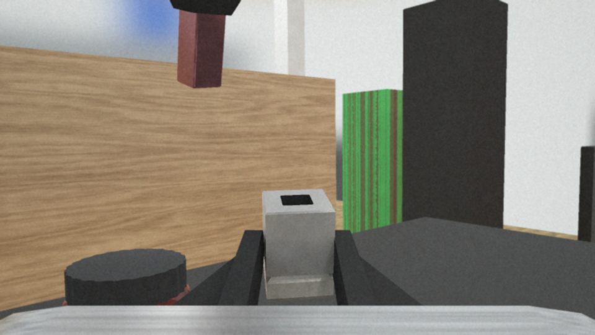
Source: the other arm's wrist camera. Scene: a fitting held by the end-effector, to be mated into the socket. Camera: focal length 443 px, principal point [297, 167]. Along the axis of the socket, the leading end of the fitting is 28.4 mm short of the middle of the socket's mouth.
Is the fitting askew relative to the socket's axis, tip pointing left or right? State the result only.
left

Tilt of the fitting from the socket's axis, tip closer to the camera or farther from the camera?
farther

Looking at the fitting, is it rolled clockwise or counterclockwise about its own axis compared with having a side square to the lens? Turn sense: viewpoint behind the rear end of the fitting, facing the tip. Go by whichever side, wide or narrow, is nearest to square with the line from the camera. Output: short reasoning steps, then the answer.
Across its tip, its midline runs from [184, 84] to [212, 83]
Square to the camera, that would run from [182, 82] to [215, 85]
So it's rolled about 33° counterclockwise
=> counterclockwise
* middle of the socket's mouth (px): [296, 199]
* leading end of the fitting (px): [199, 84]
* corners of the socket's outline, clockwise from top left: [279, 195], [309, 194], [314, 204], [282, 205]
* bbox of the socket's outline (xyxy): [279, 194, 314, 205]
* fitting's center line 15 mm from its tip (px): [202, 12]
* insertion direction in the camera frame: [0.00, 0.96, 0.27]
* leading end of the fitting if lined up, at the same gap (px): [296, 82]
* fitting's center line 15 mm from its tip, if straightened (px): [195, 12]
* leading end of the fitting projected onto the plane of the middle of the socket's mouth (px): [206, 205]
